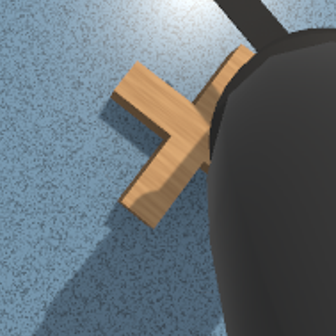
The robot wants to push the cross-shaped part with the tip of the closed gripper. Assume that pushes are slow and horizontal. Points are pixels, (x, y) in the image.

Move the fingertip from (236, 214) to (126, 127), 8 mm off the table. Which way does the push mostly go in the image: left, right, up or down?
left

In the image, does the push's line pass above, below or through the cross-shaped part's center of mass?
Below it

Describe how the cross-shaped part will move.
It slides, and turns clockwise by about 45° (seen from above).
